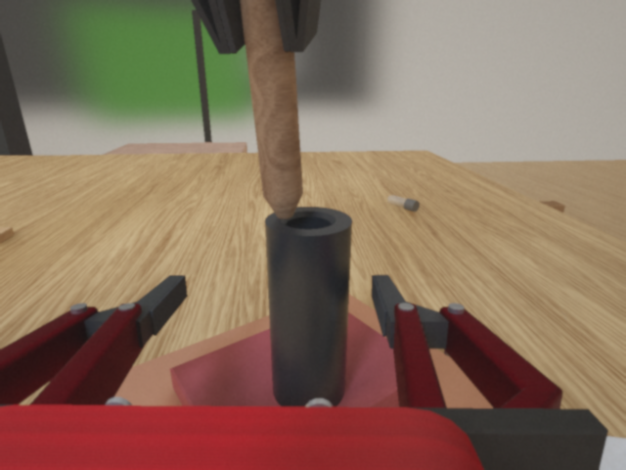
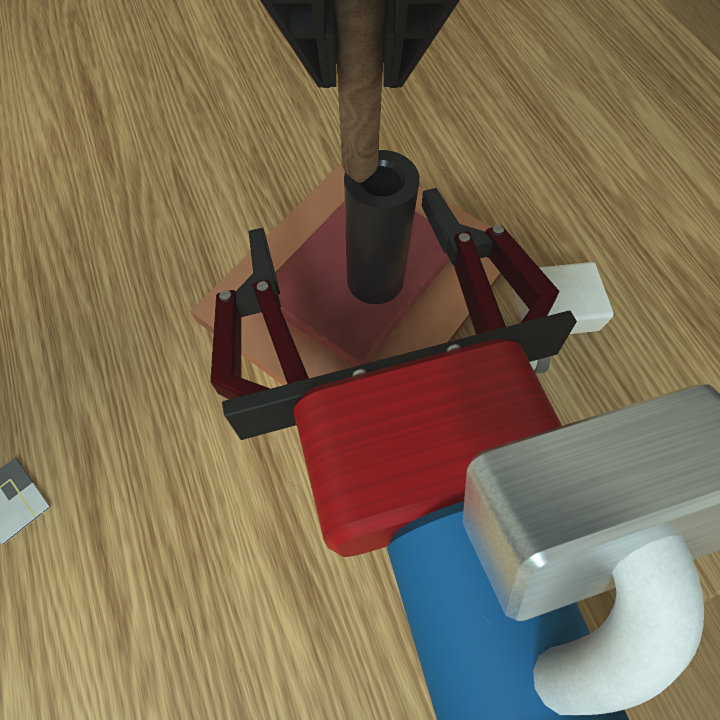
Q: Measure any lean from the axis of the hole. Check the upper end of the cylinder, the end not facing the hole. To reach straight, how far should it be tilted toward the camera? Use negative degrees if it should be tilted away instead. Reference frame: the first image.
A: -7°
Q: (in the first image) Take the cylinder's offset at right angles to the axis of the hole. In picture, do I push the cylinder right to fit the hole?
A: Yes
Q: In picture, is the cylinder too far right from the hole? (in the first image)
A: No
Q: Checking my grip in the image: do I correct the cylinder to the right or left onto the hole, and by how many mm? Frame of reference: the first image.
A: Right, 8.0 mm
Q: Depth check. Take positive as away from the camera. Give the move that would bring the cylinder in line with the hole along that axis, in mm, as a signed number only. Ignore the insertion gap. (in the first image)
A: -3.1
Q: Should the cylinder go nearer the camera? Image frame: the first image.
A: Yes
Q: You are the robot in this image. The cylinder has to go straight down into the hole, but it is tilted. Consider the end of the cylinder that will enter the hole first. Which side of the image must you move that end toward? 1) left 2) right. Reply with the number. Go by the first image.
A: 1
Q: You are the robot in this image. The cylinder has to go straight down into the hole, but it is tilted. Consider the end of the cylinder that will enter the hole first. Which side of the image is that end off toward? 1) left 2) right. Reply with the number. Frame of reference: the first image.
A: 2
